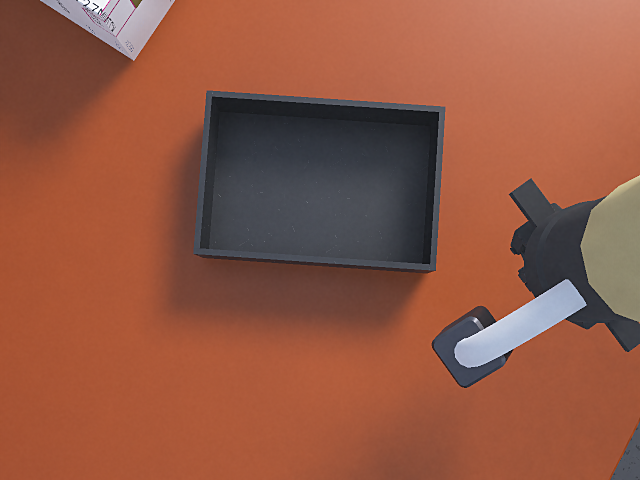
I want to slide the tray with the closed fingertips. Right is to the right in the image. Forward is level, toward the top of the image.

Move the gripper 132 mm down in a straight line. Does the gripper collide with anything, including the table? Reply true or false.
true
